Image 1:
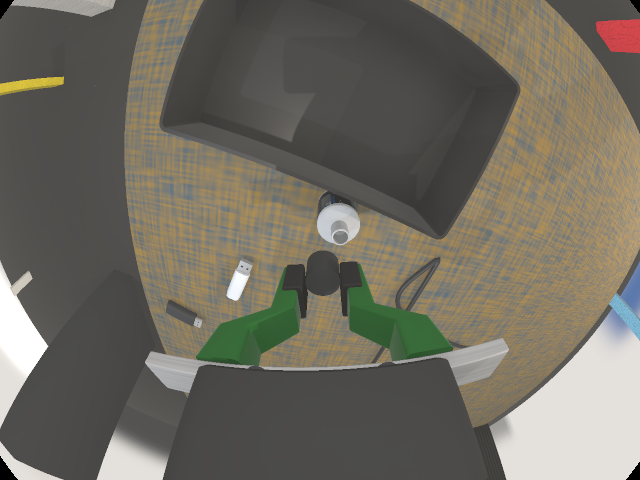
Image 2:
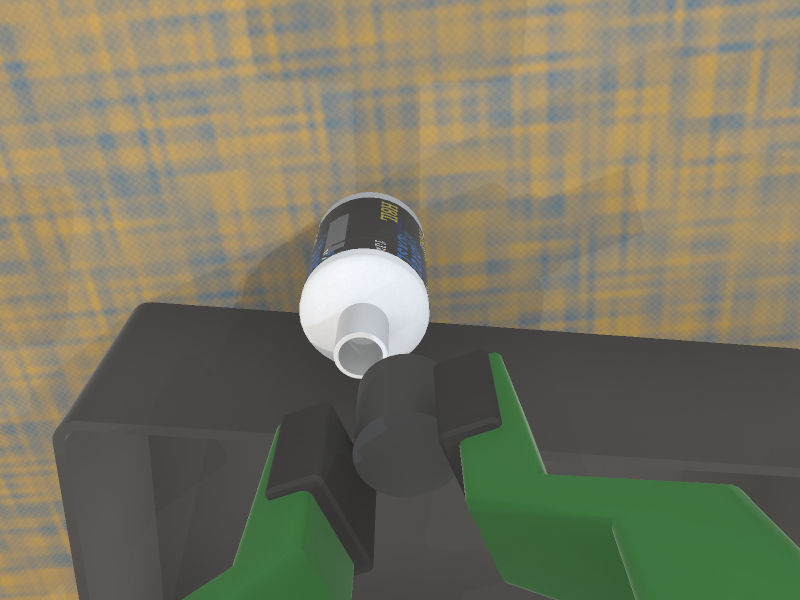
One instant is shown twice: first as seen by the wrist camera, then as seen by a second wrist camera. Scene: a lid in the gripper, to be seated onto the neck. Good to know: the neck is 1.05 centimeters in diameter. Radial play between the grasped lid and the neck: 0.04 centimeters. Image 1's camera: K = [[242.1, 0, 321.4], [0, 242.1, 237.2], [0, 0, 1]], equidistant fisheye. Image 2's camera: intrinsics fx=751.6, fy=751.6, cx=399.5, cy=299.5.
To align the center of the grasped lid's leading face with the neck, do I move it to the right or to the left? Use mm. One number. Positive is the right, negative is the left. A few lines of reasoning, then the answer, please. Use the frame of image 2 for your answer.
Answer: Leading end at [406, 394], neck at [360, 356]
Gap along the axis ≈ 21.7 mm
Pushed straight on, it lands at [405, 327]
Its miss has a component of 43.8 px to the right
Scale that way ≈ 5.26 px/mm
Offset = 43.8 / 5.26 = 8.3 mm
=> -8.3
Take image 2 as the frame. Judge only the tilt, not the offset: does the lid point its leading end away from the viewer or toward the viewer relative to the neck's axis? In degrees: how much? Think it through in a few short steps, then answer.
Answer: If it were straight, the lid would be seen about 35° from end-on
It's seen about 35° from end-on
Its back end leans 35 - 35 = 0°
=> 0 degrees
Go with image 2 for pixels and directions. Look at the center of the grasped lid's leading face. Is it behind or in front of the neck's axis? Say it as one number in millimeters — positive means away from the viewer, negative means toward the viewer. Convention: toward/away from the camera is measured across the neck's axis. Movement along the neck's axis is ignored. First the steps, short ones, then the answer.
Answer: Image 2: leading end at [406, 394], neck at [360, 356]
Image 1: leading end at [322, 263], neck at [340, 237]
Let g be the gap along the axis, d the offset away from image 2's camera, and s the offset to the right in image 2
s ≈ 8.3 mm
In image 2 it looks 5.5 mm out along the axis: 0.54 g + 0.84 d - 0.05 s = 5.5
In image 1 it looks 11.7 mm out along the axis: 0.47 g - 0.76 d - 0.45 s = 11.7
Solving: g = 21.7 mm, d = -6.9 mm
=> -6.9
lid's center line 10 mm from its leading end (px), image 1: [322, 275]
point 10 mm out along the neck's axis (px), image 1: [341, 246]
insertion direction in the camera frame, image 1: [0.00, -0.47, 0.88]
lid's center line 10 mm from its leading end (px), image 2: [407, 432]
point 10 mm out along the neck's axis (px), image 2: [358, 386]
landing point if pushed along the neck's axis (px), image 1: [322, 242]
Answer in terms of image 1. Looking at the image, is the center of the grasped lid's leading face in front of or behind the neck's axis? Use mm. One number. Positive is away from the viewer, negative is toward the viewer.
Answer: 2.5
